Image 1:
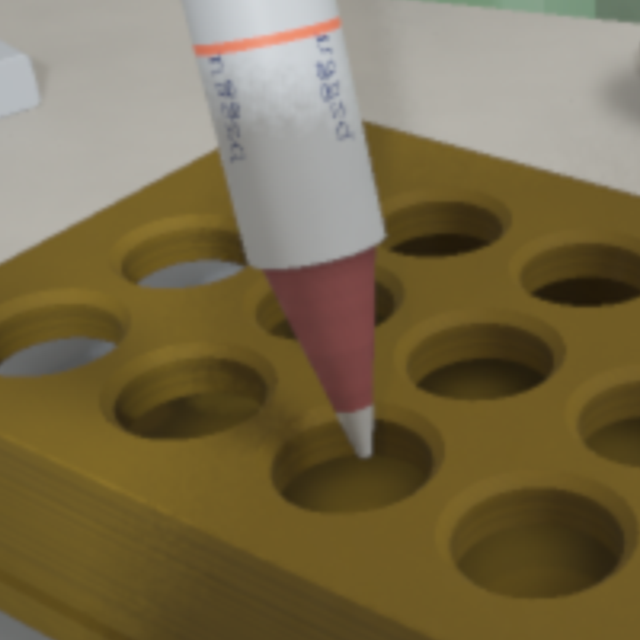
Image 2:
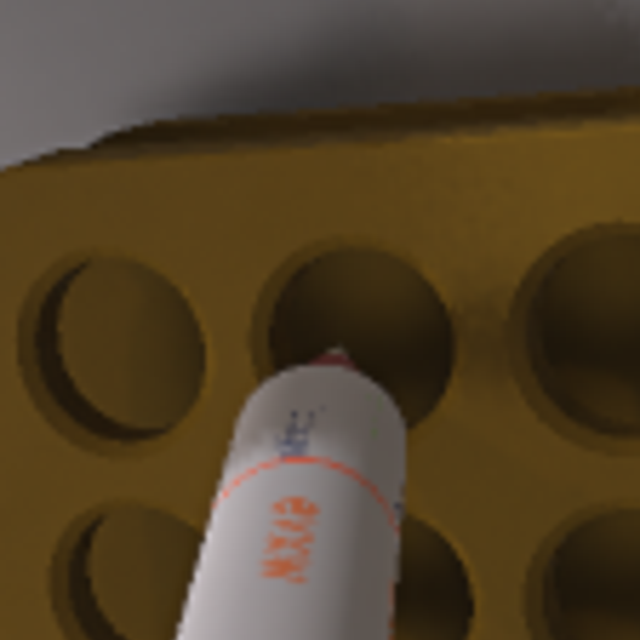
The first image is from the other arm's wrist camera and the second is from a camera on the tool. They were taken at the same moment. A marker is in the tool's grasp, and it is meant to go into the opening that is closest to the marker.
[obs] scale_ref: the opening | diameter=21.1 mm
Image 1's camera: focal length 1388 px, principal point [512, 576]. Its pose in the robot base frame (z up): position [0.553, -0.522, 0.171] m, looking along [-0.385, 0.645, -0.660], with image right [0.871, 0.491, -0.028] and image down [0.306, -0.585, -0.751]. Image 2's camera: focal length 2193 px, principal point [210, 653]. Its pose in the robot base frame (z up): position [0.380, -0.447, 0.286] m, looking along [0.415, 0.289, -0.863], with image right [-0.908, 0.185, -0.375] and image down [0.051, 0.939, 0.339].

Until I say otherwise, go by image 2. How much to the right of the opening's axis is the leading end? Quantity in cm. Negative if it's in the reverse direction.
-0.2
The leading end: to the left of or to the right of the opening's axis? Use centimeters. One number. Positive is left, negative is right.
+0.2
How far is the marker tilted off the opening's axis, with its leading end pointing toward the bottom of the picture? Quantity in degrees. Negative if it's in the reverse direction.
-5.5
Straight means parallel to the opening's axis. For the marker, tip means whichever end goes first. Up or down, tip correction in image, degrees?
Down 5.5°
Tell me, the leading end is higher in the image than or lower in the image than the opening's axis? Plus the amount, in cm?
Lower, 0.1 cm
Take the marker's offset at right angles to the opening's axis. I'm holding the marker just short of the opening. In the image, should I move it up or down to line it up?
up
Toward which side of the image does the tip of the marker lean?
Left
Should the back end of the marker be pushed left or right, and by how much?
Left, 15.5°
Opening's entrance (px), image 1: [350, 454]
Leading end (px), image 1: [364, 454]
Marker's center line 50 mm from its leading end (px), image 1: [269, 45]
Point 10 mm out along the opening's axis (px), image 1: [342, 389]
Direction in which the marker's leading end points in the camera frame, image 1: [0.17, 0.88, 0.44]
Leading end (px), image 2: [337, 354]
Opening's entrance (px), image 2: [355, 348]
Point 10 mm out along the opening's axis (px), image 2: [324, 369]
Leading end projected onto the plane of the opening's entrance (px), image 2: [338, 353]
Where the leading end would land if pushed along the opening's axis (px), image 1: [365, 457]
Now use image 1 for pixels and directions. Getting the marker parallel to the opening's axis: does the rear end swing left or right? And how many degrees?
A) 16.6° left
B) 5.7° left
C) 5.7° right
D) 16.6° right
C
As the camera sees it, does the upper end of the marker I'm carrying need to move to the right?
Yes
